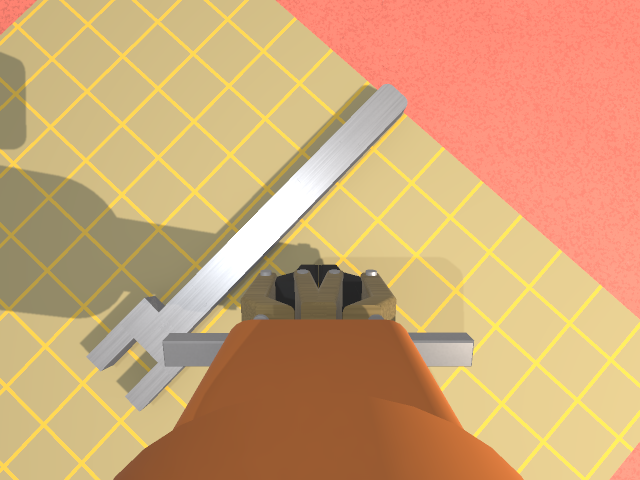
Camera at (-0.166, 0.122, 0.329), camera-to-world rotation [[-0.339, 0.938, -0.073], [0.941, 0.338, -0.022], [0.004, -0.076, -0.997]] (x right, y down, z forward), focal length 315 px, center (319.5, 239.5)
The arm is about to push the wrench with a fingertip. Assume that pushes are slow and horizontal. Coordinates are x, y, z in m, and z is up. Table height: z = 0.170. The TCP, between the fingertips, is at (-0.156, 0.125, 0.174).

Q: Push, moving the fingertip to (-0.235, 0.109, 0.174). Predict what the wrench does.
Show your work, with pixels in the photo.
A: The push goes from (318, 286) to (340, 127).
In the photo, it goes mostly up.
The center of mass is at (249, 246).
The push's line passes right of the center of mass.
Pushing up, right of the center of mass, turns it counterclockwise.
Answer: It slides, and turns counterclockwise by about 15° (seen from above).

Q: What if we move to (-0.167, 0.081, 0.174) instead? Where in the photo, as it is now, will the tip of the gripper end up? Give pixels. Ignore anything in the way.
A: (240, 234)
